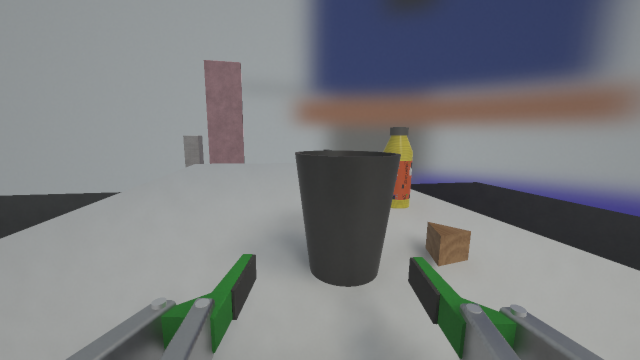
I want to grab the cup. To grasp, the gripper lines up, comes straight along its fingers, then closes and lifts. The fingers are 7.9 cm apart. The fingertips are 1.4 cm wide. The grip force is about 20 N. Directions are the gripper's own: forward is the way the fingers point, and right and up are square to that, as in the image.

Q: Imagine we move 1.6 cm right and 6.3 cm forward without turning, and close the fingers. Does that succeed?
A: No.

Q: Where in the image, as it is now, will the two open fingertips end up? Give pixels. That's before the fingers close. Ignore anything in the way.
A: (299, 226) and (403, 228)

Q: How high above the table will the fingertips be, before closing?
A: 4.8 cm

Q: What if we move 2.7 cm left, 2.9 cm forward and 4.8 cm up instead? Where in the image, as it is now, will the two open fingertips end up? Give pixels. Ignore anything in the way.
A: (222, 167) and (353, 169)

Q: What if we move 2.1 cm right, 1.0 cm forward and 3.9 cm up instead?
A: (297, 189) and (446, 191)
